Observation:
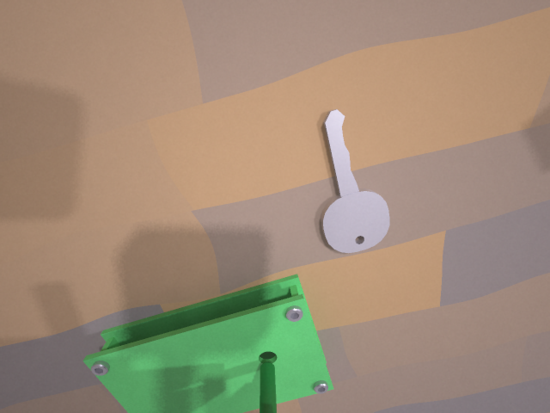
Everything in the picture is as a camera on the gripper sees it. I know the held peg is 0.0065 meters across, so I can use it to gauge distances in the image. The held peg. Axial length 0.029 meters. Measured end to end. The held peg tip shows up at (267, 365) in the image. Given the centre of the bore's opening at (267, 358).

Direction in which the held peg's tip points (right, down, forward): [-0.02, -0.35, 0.94]
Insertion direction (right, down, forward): [-0.05, -0.36, 0.93]
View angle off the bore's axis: 54 degrees
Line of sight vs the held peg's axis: 54 degrees
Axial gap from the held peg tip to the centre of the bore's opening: 0.14 cm
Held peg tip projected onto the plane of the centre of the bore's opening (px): (267, 362)
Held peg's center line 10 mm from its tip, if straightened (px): (268, 389)
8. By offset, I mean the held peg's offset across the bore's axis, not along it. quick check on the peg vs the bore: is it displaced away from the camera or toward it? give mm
away from the camera, 2.8 mm
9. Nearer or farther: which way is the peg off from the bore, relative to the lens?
Farther
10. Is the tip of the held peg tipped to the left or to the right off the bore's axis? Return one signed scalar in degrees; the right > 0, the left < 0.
2
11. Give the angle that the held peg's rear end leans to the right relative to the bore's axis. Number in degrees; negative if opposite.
-2
